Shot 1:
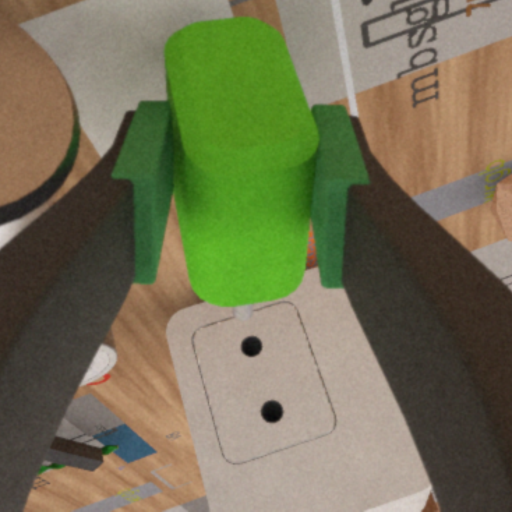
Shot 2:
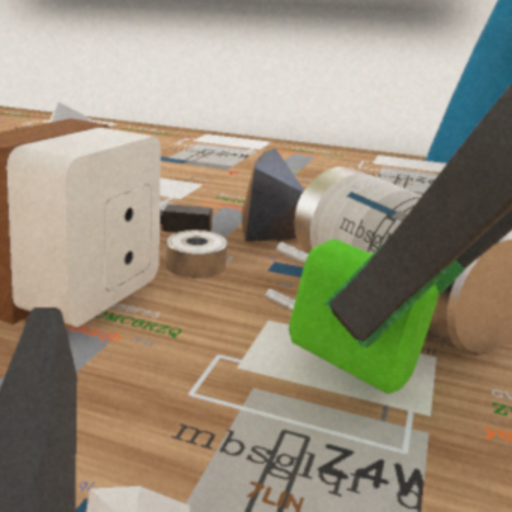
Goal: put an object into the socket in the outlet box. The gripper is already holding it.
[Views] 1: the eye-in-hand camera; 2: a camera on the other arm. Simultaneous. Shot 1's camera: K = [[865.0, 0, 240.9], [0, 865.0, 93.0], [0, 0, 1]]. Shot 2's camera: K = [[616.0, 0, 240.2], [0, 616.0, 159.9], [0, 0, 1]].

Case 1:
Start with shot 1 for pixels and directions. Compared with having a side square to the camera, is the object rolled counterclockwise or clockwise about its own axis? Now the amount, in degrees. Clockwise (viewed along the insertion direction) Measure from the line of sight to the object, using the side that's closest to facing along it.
12° counterclockwise
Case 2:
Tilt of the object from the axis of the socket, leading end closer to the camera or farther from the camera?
closer
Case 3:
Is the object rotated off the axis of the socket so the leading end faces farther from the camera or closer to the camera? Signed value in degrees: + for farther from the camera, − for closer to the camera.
-9
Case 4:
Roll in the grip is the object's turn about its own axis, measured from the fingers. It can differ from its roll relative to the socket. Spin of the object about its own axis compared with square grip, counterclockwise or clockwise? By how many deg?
12° counterclockwise
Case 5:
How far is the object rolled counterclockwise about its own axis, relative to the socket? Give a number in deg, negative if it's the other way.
-5
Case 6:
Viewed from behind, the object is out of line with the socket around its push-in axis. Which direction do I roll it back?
Counterclockwise
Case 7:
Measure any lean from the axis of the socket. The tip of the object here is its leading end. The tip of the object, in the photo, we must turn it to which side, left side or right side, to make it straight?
right
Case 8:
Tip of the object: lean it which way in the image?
Right
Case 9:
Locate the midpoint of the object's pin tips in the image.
(234, 275)
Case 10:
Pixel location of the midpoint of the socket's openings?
(261, 378)
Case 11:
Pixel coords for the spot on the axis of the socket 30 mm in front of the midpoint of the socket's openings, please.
(254, 335)
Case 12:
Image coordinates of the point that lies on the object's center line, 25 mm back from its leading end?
(235, 199)
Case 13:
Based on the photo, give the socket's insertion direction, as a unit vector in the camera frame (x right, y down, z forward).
[0.08, 0.61, 0.79]
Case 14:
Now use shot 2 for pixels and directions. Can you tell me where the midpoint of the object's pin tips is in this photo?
(273, 270)
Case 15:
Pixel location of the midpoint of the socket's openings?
(128, 236)
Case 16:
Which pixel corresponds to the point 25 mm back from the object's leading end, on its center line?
(332, 299)
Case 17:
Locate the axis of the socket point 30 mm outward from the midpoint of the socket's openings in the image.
(190, 252)
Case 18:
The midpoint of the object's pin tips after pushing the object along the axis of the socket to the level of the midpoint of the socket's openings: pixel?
(131, 235)
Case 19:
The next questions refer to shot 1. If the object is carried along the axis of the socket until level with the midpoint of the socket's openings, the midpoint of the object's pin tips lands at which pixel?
(254, 379)
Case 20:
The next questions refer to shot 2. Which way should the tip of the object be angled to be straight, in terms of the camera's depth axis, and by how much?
Toward the camera, 4°
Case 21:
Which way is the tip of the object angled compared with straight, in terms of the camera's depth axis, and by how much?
Away from the camera, 4°
